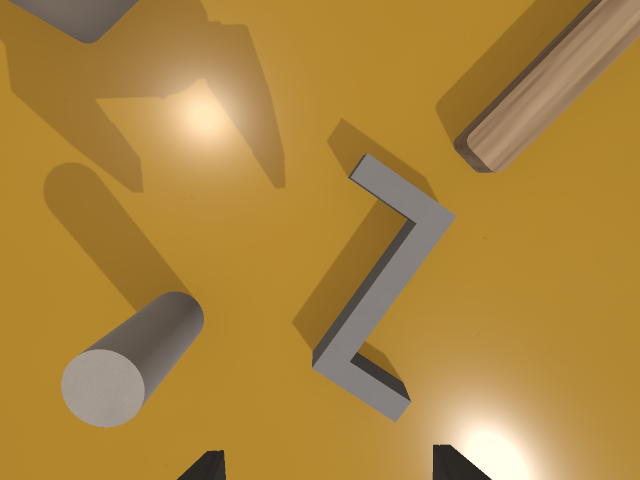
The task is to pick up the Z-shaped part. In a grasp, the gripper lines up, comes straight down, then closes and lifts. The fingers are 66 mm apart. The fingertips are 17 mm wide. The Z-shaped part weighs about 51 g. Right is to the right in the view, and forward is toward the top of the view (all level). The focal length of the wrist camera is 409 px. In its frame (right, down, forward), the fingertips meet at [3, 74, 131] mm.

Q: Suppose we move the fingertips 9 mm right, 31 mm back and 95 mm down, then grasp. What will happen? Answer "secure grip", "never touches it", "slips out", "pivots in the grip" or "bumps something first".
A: bumps something first

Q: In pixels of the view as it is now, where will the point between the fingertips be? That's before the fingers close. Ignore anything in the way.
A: [341, 401]

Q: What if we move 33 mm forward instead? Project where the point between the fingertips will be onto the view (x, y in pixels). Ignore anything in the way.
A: [329, 373]
